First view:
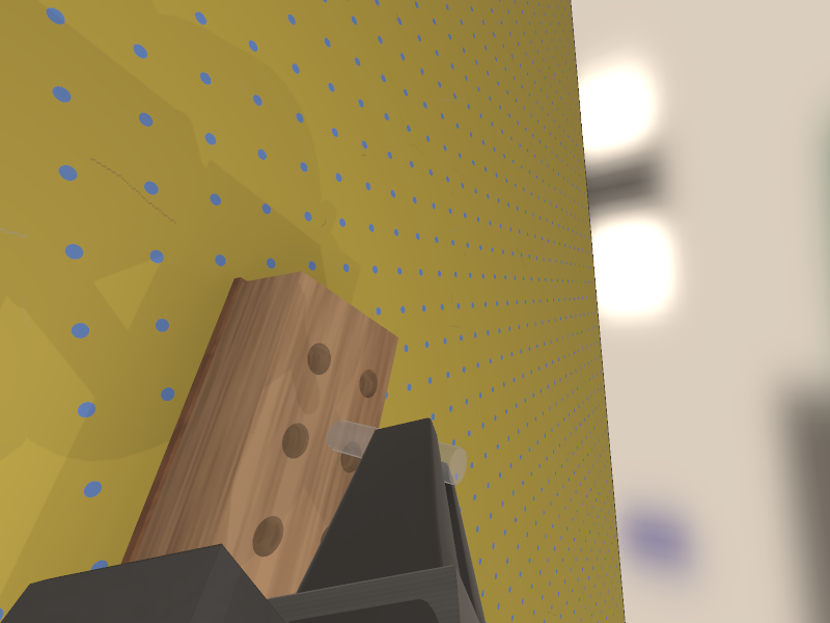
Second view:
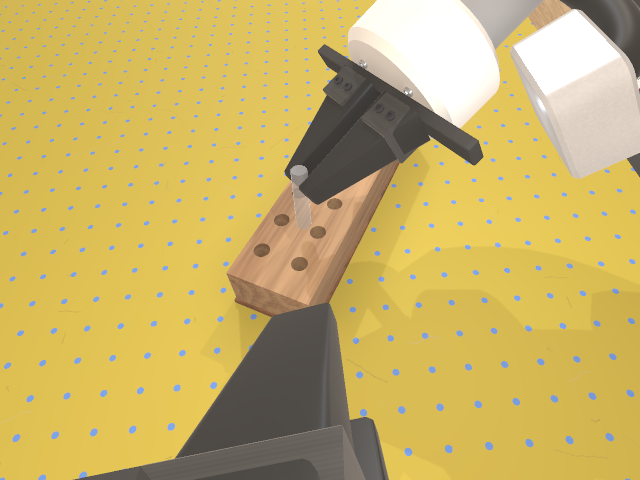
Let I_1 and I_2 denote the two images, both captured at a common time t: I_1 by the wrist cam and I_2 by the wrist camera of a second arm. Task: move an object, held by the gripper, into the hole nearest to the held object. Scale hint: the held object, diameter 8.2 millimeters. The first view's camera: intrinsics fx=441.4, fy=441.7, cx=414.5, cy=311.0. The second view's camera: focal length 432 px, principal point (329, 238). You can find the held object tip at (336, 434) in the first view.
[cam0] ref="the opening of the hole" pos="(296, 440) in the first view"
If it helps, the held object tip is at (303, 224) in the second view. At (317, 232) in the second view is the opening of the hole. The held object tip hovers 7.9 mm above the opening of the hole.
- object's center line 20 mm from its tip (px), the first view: (395, 449)
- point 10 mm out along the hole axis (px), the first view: (322, 444)
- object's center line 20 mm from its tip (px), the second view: (301, 197)
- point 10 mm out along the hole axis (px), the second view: (316, 221)
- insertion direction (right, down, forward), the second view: [0.04, 0.60, 0.80]
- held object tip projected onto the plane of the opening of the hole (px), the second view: (305, 233)
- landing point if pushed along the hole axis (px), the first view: (316, 432)

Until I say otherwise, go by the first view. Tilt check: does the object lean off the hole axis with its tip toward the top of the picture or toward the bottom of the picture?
up

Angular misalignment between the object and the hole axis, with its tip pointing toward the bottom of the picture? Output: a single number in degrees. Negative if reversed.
-6

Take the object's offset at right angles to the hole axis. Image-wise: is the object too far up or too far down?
Too far up

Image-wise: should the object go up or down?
Down

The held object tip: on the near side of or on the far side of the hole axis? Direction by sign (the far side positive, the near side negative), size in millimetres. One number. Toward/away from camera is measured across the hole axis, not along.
6.7

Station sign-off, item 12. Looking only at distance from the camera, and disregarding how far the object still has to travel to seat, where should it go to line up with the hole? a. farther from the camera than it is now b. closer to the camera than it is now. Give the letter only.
b

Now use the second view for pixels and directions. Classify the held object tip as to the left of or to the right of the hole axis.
left

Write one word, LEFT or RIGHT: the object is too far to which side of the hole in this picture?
LEFT

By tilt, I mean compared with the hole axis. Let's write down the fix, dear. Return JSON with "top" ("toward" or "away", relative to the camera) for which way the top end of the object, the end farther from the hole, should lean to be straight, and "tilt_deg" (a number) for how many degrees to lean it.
{"top": "toward", "tilt_deg": 6}

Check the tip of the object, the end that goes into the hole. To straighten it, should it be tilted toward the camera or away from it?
Away from it
